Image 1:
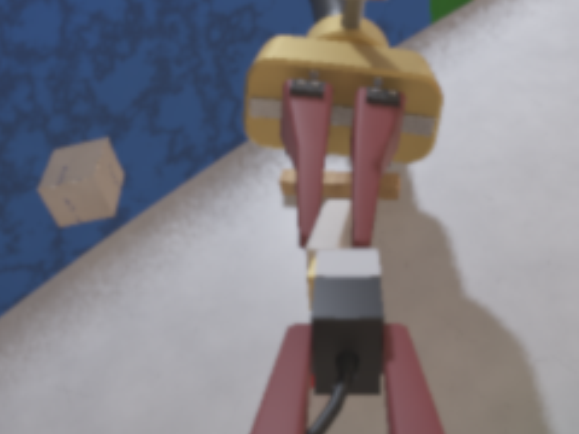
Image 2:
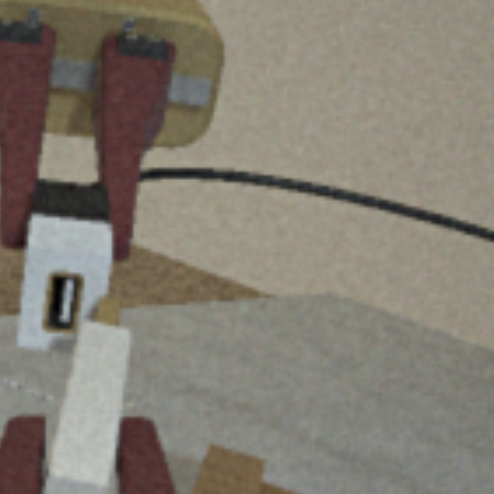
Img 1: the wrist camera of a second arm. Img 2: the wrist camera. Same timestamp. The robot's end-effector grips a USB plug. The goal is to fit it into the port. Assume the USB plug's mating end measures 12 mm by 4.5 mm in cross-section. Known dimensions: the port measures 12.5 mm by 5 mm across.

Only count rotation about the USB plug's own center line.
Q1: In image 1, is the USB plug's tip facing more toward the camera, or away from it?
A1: Toward
